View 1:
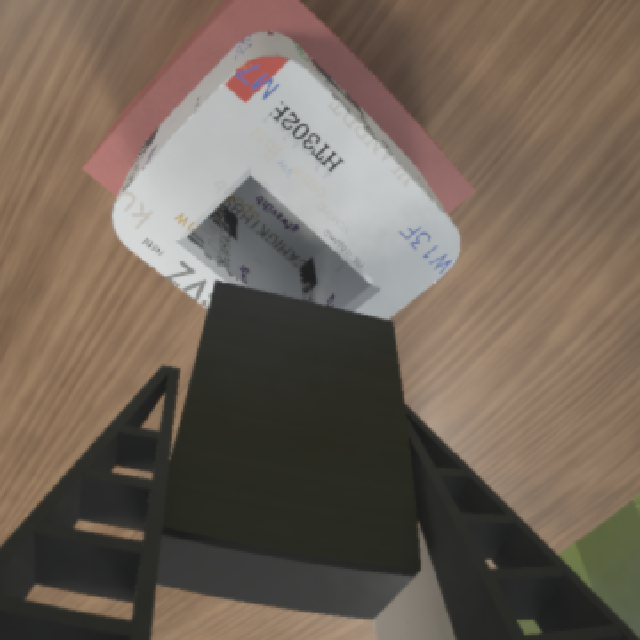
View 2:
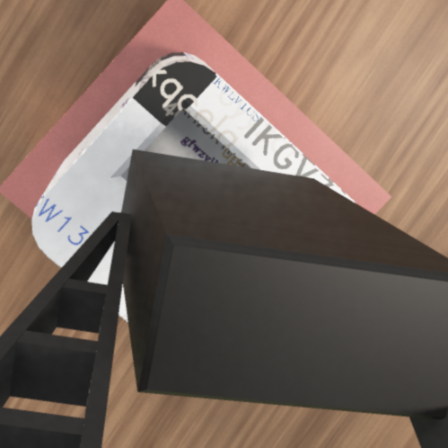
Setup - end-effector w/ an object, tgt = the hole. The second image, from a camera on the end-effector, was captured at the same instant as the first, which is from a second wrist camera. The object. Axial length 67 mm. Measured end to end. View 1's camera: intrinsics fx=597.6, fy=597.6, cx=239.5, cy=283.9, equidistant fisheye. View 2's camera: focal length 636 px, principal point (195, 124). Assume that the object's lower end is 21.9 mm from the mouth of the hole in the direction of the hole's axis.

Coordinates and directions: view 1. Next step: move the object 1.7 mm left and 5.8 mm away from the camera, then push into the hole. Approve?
Not yet. That move goes the wrong way. Tilt the object's tail end 6° right, pivoting on its leading end. Turn it 32° clockwise, as seen from its tail end. Move the object 1.7 mm left and 5.8 mm towards the camera. Then slide it straight in.

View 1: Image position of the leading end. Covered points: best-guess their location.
(295, 331)

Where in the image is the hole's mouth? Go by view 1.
(282, 265)

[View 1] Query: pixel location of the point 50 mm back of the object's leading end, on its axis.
(283, 503)

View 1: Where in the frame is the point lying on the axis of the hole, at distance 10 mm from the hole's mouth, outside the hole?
(284, 285)

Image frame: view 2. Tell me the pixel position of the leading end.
(216, 206)

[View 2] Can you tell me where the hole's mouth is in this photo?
(217, 201)

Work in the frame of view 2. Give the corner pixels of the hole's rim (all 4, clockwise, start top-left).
(183, 109), (311, 225), (249, 289), (120, 177)

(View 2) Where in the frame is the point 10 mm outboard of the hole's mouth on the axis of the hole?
(221, 213)

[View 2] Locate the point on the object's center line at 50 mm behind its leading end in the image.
(279, 286)

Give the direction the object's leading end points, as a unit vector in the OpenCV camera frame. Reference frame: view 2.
[-0.16, -0.12, 0.98]

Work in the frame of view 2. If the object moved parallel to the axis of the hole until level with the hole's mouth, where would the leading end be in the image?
(208, 181)

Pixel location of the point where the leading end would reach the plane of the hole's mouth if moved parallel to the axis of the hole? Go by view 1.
(290, 283)

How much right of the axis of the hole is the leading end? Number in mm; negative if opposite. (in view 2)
-0.6

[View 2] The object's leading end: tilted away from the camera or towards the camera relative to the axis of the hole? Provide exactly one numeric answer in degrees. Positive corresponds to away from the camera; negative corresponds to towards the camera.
+1

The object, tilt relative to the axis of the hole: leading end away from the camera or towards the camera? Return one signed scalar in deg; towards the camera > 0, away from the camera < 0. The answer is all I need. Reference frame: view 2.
-1
